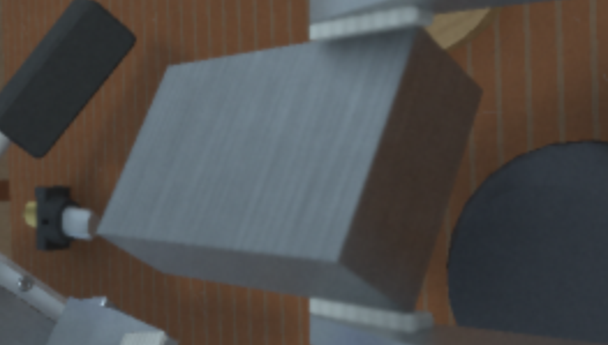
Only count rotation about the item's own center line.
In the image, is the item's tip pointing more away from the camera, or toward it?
away
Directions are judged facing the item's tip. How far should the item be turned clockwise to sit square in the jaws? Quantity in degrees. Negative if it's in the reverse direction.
28.3
